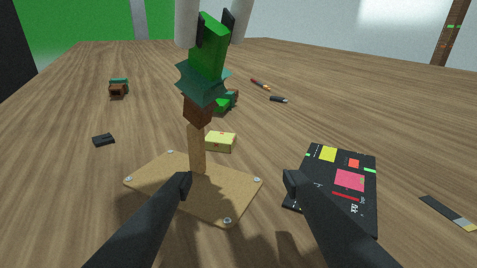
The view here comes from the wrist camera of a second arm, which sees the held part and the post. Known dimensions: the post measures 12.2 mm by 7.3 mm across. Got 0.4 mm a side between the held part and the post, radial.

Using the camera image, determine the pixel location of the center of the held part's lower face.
[196, 118]
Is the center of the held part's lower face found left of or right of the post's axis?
Right
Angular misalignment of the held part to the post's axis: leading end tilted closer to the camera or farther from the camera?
Farther
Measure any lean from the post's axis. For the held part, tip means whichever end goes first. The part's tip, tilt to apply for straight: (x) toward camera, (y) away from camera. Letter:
x
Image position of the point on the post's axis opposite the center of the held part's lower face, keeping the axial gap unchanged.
[194, 117]
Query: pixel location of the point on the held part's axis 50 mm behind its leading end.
[204, 66]
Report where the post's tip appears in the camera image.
[195, 123]
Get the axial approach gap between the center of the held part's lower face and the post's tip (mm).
5.3 mm
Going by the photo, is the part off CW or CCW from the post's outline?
It's off 9.5° CW.
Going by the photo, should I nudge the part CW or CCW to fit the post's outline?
Nudge it 9.5° CCW.
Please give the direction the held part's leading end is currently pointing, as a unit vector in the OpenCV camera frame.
[-0.22, 0.57, 0.79]
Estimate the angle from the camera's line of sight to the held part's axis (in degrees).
39.2°
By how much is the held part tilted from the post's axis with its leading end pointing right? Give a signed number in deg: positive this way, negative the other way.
-7.4
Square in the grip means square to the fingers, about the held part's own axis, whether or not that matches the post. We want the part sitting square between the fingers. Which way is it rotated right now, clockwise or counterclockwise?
Right now it's rotated counterclockwise, by 23.4°.
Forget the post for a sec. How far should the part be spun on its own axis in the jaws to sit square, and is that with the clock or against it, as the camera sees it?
23.4 degrees with the clock
